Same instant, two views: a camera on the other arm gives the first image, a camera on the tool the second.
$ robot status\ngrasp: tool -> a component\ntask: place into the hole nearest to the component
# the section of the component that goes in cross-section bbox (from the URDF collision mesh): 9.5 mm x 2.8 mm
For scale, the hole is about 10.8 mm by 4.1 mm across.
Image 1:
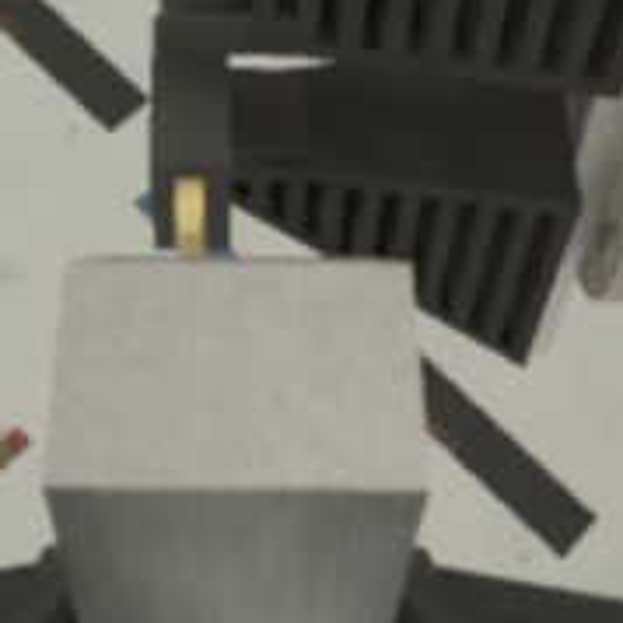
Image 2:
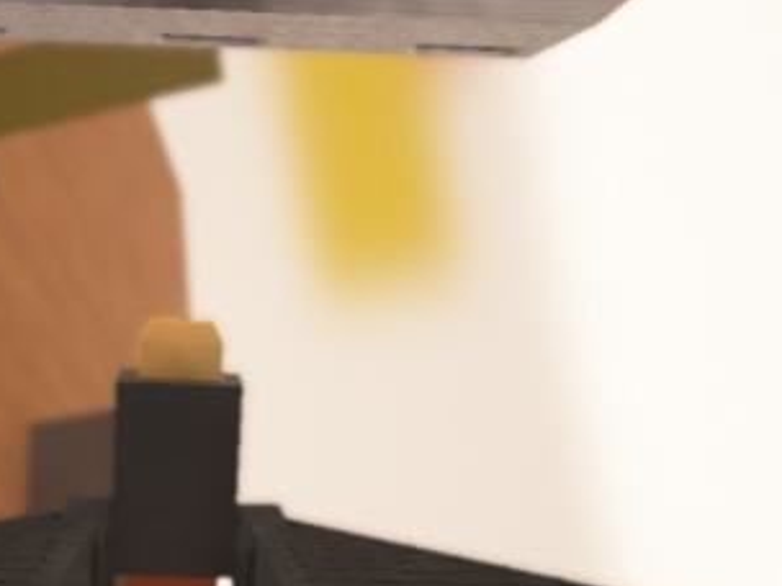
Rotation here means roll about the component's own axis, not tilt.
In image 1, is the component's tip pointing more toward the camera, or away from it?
Toward

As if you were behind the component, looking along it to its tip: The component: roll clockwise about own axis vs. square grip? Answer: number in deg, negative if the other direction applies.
0
